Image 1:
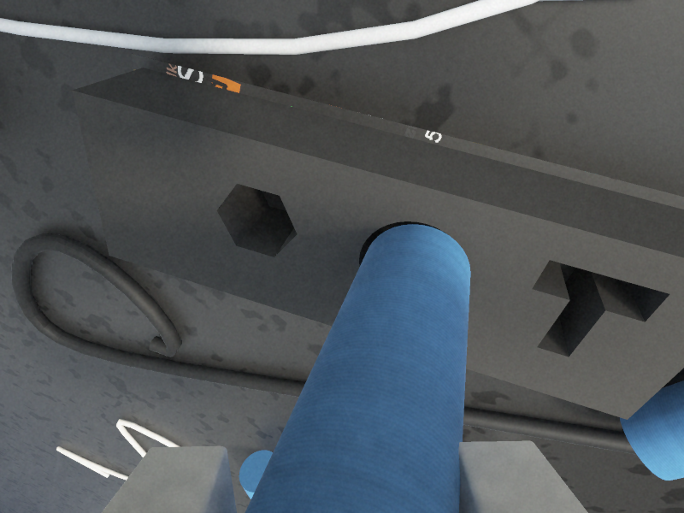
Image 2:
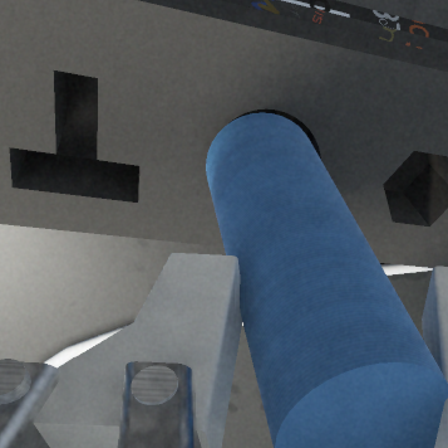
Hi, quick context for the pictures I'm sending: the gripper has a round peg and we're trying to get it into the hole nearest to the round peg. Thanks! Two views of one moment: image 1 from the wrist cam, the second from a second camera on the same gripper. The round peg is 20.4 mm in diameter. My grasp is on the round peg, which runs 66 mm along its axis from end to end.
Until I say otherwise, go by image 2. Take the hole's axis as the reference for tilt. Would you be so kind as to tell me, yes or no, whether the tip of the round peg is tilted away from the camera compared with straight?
No

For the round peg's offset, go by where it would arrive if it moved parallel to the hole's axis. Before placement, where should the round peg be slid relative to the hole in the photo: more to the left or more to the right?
It should be slid more to the right.
